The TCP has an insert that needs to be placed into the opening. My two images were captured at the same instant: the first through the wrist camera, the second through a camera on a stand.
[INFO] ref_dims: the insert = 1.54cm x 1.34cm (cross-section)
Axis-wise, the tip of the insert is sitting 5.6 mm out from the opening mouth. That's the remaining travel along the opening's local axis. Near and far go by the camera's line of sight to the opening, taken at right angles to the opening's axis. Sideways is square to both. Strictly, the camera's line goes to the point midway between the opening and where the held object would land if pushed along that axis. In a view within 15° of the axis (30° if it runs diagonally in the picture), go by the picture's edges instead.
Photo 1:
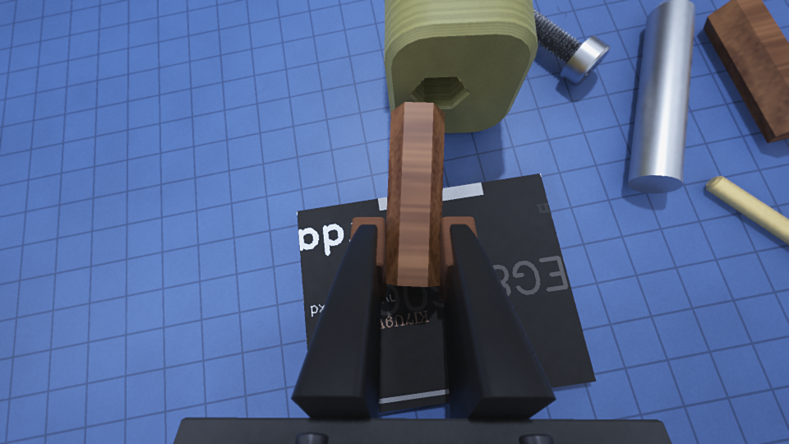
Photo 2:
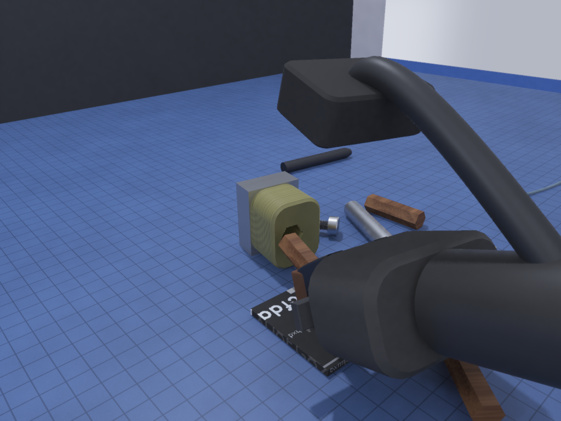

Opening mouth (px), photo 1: (439, 94)
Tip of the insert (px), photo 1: (417, 112)
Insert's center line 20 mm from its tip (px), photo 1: (415, 181)
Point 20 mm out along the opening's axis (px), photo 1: (441, 158)
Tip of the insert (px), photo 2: (288, 242)
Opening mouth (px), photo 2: (292, 236)
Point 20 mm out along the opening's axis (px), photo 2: (309, 249)
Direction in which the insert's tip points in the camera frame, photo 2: [-0.47, -0.51, 0.72]
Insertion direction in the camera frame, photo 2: [-0.52, -0.37, 0.77]
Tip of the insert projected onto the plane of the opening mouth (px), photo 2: (284, 238)
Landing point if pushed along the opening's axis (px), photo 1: (417, 95)
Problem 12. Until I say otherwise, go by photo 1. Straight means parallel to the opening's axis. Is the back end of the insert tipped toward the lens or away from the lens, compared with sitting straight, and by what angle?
Away from the lens, 8°
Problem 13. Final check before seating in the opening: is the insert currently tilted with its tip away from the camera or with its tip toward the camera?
It is tilted with its tip 8° toward the camera.
